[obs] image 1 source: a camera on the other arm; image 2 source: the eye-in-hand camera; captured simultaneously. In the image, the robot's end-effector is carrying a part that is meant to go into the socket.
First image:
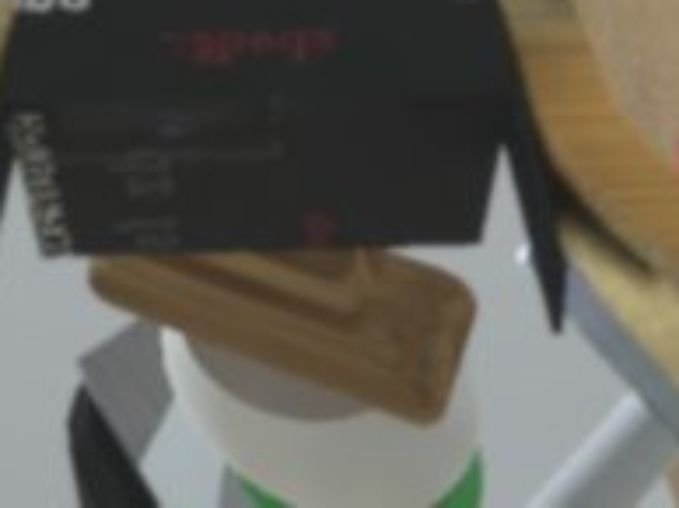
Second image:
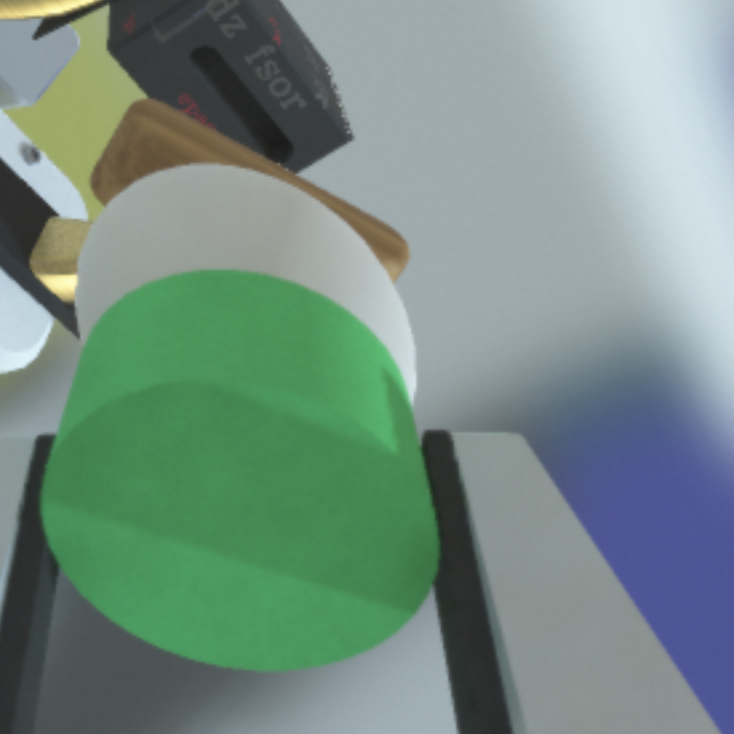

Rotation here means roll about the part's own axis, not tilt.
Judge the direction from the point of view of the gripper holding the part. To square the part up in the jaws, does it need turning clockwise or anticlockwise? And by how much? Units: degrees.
anticlockwise, 30°
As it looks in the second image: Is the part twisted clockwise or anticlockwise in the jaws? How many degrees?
clockwise, 30°
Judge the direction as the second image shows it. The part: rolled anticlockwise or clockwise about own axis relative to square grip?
clockwise
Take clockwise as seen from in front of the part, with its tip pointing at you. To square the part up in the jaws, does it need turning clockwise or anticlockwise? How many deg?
clockwise, 30°
